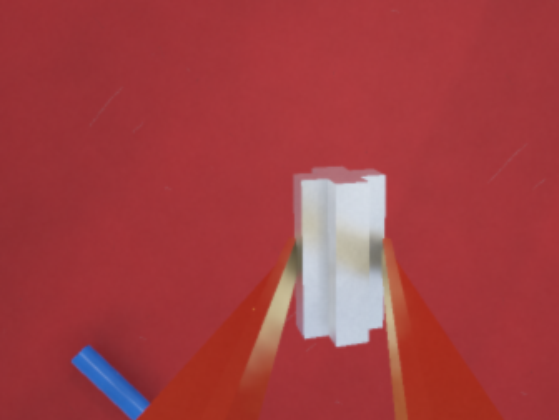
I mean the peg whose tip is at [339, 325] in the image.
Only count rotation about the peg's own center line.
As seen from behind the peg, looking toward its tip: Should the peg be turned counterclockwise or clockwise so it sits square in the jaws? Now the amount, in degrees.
clockwise, 20 degrees
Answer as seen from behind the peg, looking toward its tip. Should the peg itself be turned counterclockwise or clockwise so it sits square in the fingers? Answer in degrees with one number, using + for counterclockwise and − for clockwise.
-20
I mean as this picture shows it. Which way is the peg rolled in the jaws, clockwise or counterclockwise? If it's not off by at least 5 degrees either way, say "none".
counterclockwise
